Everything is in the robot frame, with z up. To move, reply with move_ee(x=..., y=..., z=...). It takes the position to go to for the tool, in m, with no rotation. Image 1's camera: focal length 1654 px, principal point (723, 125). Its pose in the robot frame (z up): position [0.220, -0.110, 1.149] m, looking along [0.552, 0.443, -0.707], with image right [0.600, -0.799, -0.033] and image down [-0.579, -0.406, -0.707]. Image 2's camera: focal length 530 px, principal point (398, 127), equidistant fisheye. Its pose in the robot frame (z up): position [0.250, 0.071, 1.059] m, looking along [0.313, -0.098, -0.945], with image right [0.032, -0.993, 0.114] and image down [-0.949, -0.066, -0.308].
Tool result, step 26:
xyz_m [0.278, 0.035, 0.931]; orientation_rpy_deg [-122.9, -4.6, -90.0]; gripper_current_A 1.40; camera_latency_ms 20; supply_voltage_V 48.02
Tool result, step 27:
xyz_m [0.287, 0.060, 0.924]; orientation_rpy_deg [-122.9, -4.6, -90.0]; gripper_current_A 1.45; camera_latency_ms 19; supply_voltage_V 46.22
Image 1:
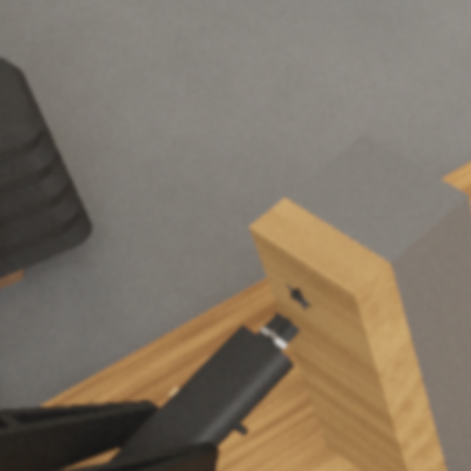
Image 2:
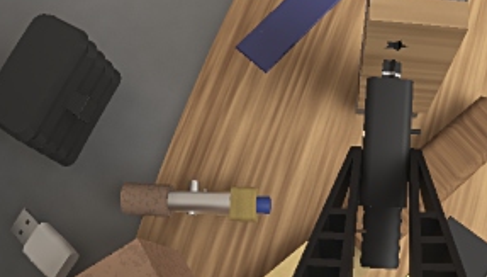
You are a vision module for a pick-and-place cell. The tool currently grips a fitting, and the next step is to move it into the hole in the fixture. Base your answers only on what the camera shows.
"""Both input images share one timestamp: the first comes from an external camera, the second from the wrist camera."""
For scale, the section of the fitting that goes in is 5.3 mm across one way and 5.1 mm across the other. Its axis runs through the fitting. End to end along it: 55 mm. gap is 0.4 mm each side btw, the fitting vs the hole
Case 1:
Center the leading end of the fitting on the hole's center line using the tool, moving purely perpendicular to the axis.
move_ee(x=0.287, y=0.059, z=0.928)
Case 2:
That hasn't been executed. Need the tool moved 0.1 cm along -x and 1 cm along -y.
move_ee(x=0.286, y=0.050, z=0.924)
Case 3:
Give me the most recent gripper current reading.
1.45 A
